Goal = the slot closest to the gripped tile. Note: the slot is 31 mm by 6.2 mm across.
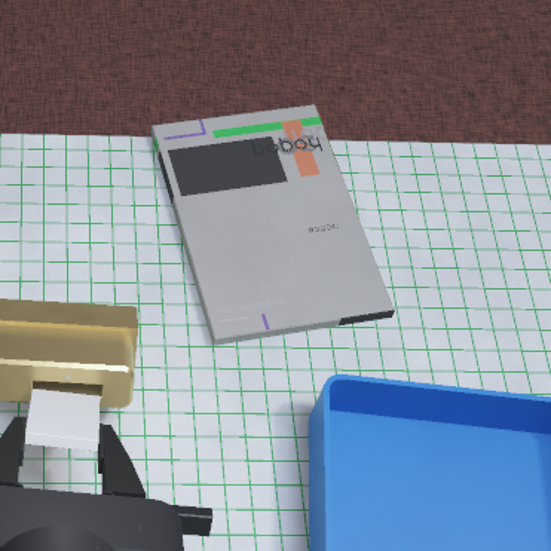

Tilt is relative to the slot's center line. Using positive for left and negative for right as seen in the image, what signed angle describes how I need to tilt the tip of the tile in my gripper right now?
2°
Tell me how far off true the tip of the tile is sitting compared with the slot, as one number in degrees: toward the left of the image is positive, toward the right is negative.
-2°
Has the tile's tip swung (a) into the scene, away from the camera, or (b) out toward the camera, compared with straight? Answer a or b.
a
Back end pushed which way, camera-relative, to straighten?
Away from the camera.
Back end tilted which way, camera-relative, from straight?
Toward the camera.
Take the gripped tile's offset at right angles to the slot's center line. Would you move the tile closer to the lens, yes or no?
Yes
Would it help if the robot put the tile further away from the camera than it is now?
No
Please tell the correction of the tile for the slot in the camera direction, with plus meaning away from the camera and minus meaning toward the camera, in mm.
-2 mm
